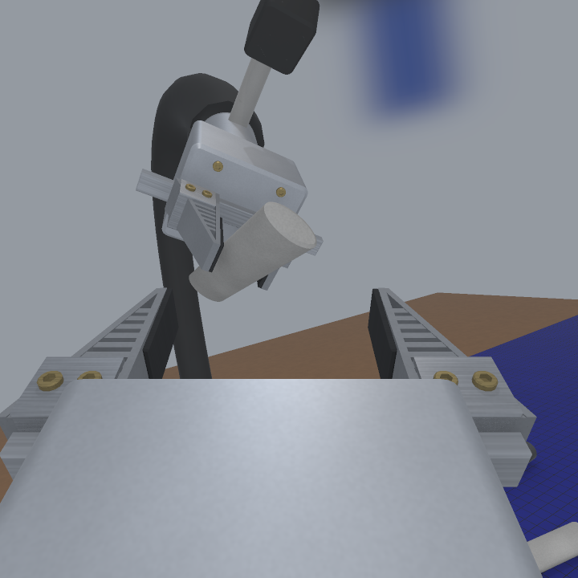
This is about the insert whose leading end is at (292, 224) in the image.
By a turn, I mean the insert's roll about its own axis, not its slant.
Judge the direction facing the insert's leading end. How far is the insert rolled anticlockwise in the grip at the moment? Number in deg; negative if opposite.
-20
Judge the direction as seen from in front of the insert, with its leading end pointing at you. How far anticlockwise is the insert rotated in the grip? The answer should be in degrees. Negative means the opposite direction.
-20
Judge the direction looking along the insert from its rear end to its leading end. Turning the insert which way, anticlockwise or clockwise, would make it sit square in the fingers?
Clockwise
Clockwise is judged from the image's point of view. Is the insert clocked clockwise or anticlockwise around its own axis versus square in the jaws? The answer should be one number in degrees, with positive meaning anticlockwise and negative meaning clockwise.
-20
